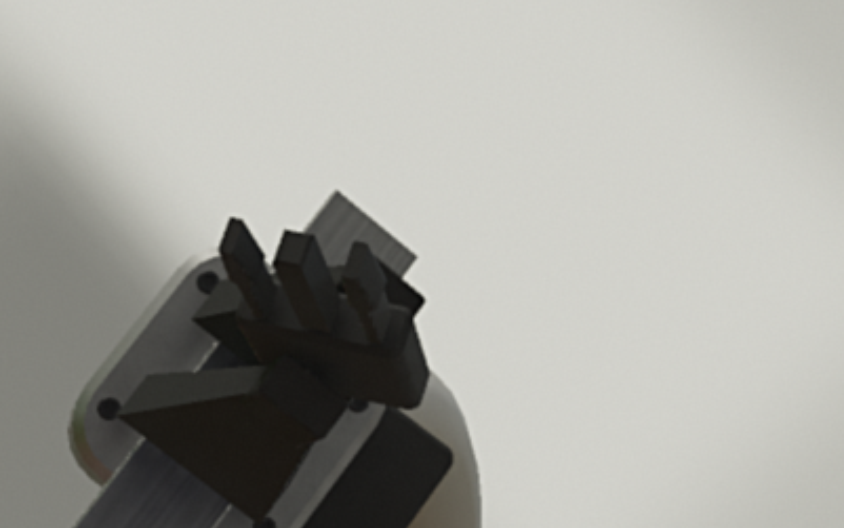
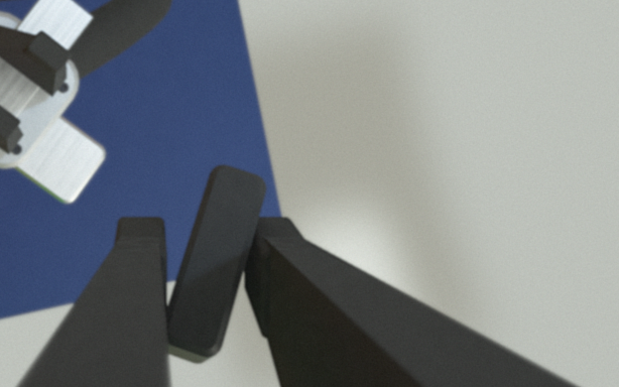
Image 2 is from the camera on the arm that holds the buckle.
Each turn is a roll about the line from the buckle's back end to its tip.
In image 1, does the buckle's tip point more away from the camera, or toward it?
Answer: toward

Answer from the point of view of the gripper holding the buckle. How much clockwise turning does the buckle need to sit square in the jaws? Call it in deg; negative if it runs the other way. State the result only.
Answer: -18.8

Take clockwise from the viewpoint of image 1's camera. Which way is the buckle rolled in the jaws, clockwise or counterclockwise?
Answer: counterclockwise
